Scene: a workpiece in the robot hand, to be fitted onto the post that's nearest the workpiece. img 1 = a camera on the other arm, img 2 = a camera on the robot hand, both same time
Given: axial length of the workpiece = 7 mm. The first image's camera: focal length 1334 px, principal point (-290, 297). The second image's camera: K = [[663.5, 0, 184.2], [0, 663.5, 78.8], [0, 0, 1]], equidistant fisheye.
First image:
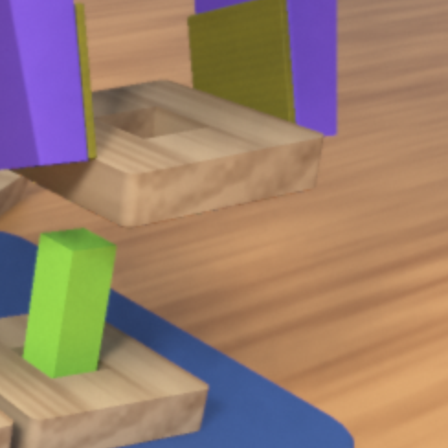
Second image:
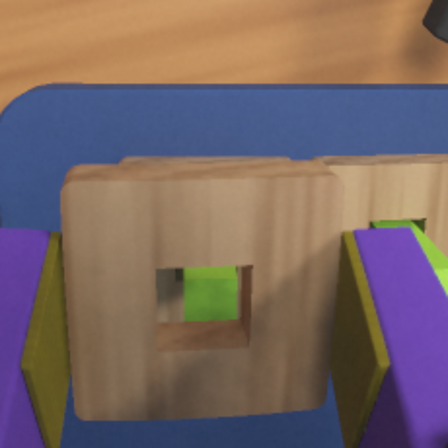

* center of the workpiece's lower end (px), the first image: (145, 173)
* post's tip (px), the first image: (78, 239)
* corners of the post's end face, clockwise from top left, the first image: (40, 233), (83, 227), (116, 245), (72, 251)
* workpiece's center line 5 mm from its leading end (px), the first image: (149, 134)
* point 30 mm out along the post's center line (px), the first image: (113, 9)
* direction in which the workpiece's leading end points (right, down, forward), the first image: [0.04, 0.91, 0.42]
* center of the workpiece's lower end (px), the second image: (198, 283)
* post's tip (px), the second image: (210, 302)
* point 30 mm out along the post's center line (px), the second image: (221, 443)
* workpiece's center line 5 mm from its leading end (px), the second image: (202, 303)
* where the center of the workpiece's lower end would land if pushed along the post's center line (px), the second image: (196, 246)
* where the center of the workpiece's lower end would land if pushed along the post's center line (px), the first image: (130, 259)

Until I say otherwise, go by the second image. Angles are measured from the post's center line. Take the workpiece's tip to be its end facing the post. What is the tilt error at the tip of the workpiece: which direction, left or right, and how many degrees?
Left, 5°

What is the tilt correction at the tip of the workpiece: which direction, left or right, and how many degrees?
Right, 5°

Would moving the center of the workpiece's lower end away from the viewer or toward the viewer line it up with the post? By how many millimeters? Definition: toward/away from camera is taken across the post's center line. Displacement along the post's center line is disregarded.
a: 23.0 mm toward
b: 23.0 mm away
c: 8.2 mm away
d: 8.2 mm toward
c

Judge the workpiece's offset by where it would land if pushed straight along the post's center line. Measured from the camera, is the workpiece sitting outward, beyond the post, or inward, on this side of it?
Inward

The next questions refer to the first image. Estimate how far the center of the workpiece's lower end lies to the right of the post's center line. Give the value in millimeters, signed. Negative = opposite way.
6.7

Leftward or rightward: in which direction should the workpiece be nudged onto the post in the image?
Leftward

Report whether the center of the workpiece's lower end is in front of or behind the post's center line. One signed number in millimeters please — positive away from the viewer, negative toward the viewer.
-4.9

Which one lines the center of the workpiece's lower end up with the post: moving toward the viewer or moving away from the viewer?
away
